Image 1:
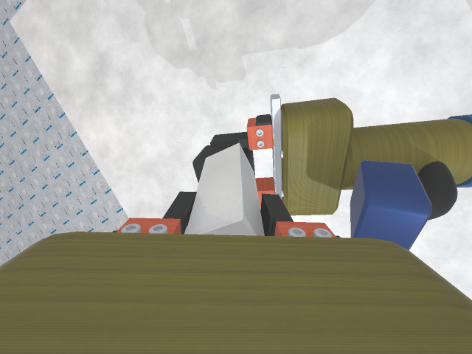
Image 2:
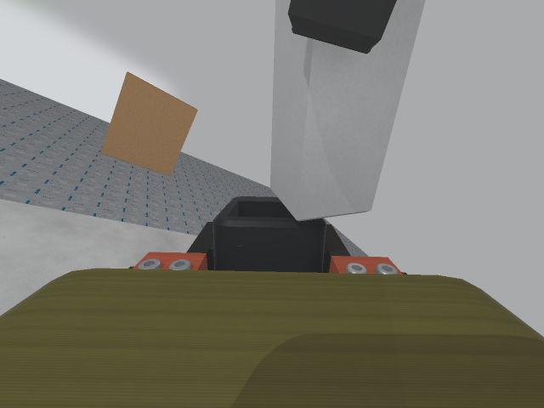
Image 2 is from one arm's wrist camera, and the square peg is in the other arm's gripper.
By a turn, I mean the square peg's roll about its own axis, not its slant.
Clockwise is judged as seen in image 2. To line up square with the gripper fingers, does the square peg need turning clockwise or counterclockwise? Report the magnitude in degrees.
28.2 deg clockwise
